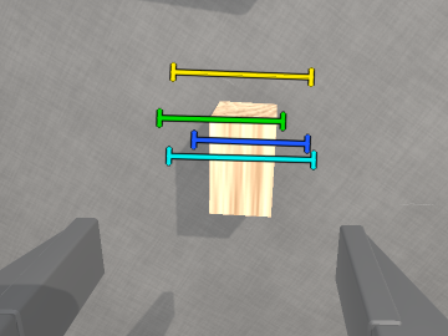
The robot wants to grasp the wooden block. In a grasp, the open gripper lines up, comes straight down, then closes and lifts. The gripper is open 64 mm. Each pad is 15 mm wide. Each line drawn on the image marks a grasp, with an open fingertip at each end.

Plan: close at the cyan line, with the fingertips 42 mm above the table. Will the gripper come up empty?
Yes.
